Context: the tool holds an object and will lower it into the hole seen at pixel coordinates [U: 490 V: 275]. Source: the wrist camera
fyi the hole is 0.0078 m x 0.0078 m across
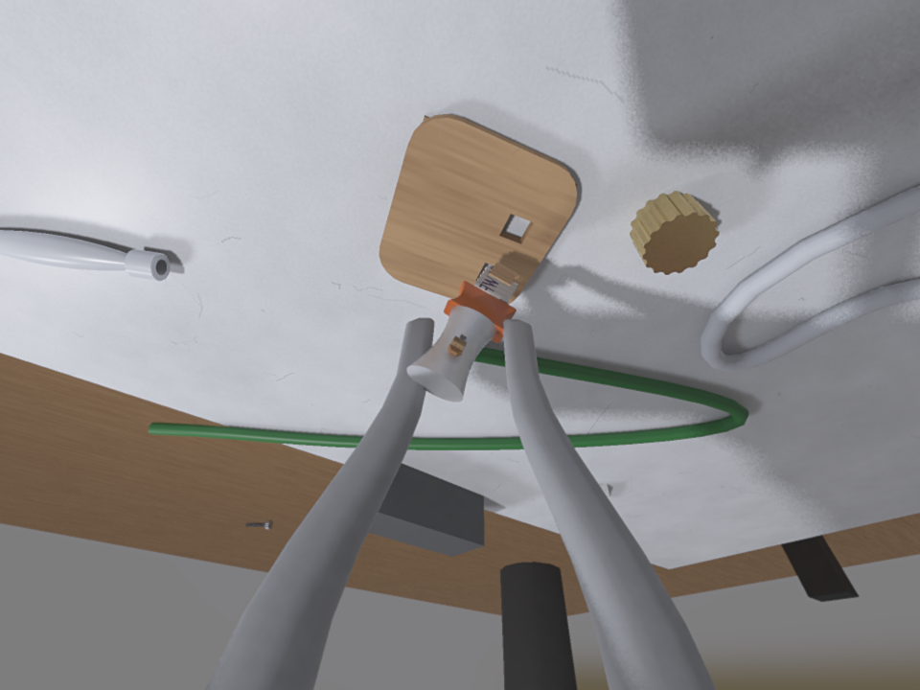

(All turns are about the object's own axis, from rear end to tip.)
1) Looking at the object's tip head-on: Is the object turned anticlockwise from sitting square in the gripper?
Yes
